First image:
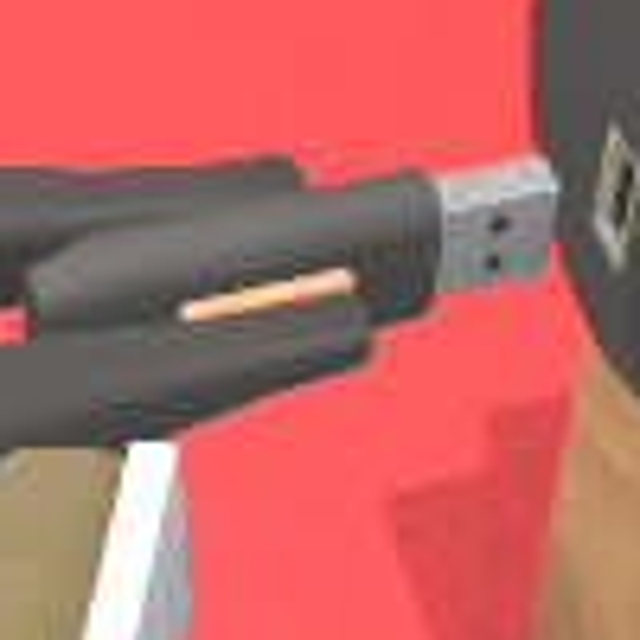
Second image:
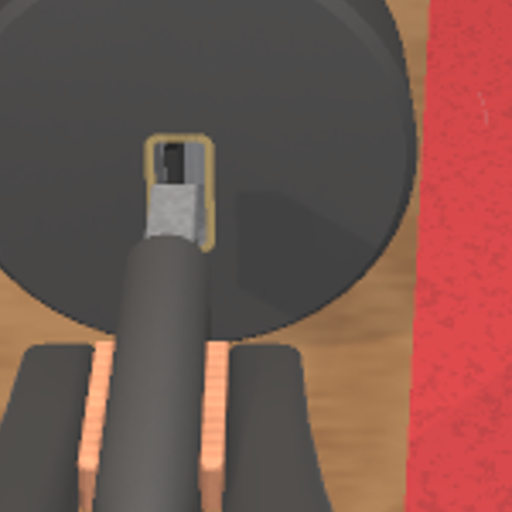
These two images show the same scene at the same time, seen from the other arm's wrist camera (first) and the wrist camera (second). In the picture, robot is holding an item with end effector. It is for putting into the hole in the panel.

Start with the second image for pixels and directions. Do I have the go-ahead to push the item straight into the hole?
Yes. It's lined up and straight, so slide it straight in.
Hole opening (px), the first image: [615, 198]
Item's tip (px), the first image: [545, 214]
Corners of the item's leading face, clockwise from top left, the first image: [543, 152], [561, 186], [546, 274], [529, 240]
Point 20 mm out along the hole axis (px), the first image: [415, 243]
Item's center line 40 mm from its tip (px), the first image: [132, 305]
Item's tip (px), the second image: [176, 233]
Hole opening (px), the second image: [180, 194]
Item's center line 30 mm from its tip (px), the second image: [156, 439]
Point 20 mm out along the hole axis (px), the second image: [169, 312]
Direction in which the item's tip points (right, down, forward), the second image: [0.00, -0.46, 0.89]
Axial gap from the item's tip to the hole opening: 0.007 m
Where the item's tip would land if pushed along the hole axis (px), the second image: [179, 194]
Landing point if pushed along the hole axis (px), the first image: [615, 198]
